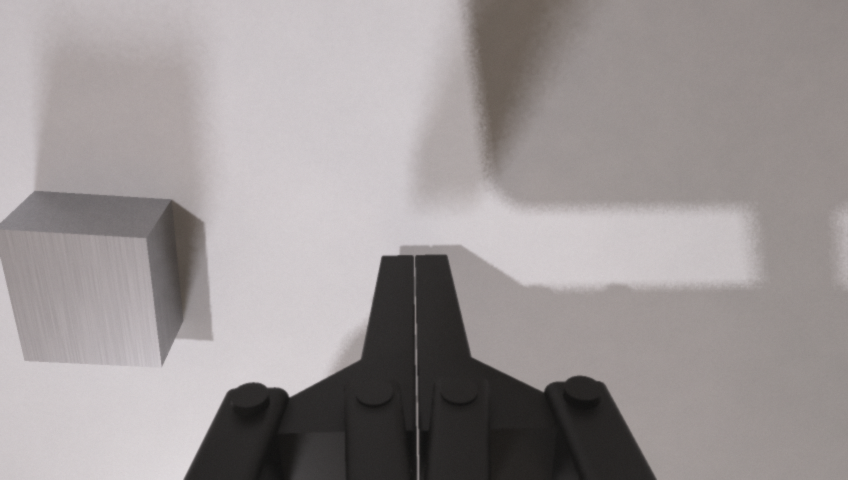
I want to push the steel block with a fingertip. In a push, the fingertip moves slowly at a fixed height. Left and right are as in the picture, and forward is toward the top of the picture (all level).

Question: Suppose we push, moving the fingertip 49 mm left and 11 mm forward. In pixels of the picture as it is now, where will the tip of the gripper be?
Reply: (117, 227)

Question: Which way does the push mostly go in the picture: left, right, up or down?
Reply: left

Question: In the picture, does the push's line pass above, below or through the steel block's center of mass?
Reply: Above it

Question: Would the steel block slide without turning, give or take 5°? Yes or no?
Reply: No
